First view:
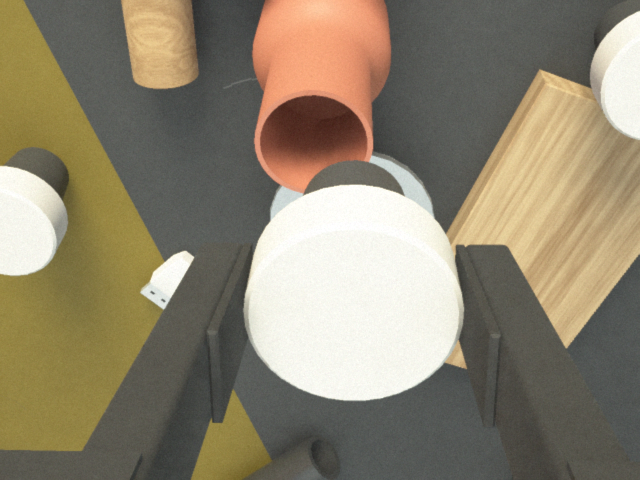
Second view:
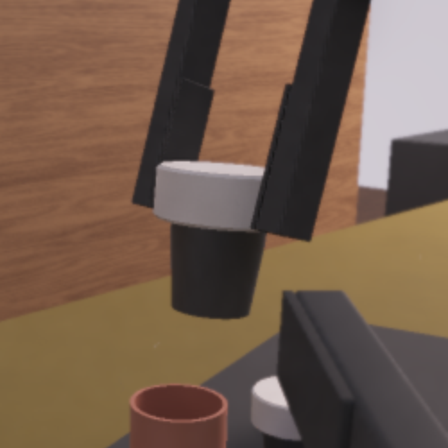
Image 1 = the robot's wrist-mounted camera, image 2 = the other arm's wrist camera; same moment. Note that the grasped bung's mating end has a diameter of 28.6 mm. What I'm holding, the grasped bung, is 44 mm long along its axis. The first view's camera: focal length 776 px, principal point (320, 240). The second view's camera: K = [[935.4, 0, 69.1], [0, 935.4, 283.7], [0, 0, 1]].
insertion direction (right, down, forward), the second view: [0.01, 0.96, 0.27]
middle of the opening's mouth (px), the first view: (313, 144)
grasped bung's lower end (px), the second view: (210, 309)
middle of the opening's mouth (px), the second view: (178, 402)
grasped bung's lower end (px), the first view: (353, 207)
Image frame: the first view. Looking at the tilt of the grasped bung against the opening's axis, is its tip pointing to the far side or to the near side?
far side
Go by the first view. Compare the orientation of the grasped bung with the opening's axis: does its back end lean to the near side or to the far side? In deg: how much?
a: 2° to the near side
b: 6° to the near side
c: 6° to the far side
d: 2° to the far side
b
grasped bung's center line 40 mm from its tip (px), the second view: (223, 180)
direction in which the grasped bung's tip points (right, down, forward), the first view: [0.04, -0.50, 0.86]
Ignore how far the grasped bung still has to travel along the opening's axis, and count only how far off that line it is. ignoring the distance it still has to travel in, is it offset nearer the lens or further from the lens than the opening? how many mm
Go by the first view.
nearer the lens, 2.9 mm
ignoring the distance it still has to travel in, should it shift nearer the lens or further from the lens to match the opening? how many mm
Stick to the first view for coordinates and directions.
further from the lens, 2.9 mm
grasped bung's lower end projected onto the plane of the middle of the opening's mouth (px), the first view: (354, 137)
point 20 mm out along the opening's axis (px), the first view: (309, 184)
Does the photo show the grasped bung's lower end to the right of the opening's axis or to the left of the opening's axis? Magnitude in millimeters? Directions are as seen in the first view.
right, 10.7 mm
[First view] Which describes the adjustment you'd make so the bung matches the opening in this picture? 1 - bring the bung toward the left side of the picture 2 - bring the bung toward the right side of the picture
1
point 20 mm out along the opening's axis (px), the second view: (179, 344)
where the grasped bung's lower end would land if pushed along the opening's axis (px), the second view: (207, 410)
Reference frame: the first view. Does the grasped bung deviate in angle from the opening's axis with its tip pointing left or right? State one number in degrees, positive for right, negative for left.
0
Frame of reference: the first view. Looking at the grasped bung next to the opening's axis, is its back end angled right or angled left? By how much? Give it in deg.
0°
